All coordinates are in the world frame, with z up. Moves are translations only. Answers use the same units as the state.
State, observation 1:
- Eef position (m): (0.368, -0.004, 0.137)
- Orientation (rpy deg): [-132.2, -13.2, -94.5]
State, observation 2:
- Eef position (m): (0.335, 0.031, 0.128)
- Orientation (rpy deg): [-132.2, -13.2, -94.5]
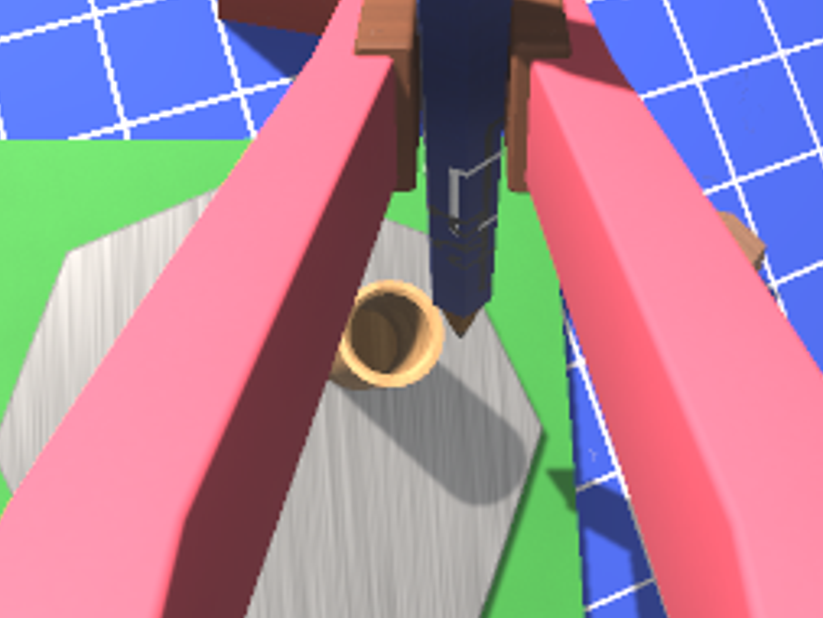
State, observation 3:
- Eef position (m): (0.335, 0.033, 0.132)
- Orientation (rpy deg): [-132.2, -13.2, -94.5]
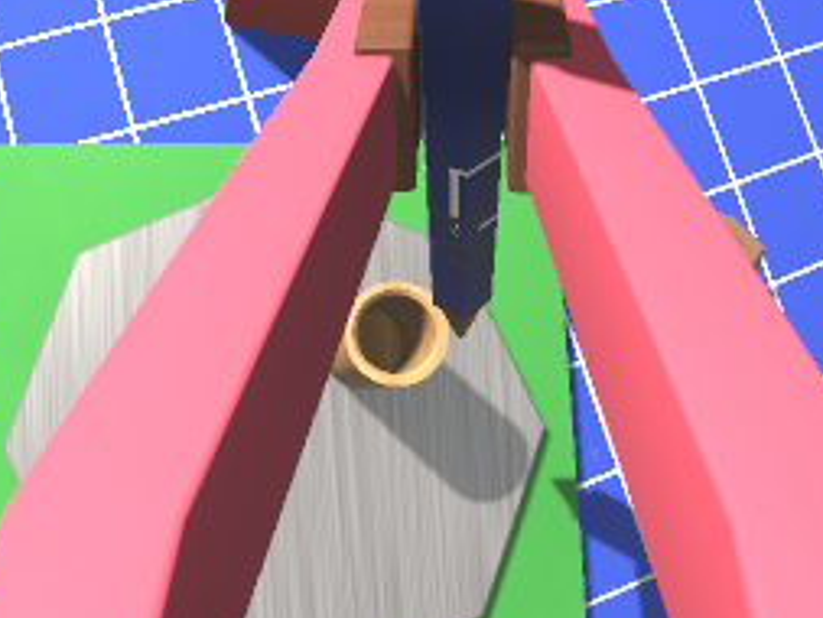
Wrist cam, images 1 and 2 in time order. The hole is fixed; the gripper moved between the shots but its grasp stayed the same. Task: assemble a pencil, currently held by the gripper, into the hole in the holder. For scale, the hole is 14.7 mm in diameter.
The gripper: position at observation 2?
(0.335, 0.031, 0.128)
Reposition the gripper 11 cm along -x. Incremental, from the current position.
(-0.110, 0.000, 0.000)
